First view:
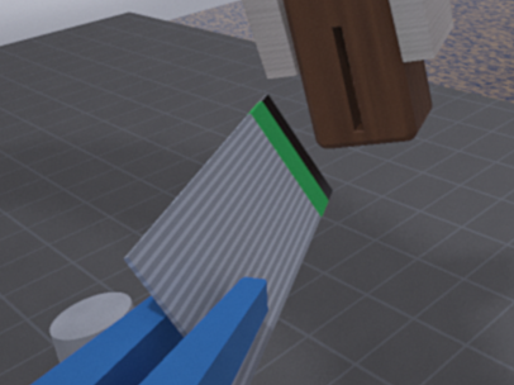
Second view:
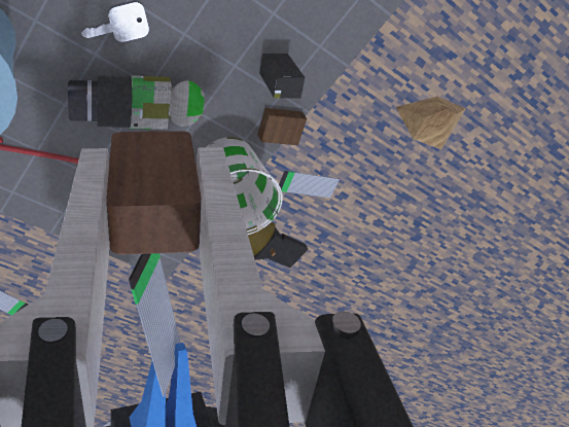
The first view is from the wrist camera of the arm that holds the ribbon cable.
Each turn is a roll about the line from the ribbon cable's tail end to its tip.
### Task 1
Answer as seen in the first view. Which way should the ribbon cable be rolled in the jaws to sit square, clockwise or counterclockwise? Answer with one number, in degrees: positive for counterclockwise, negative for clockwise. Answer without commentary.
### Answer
-32
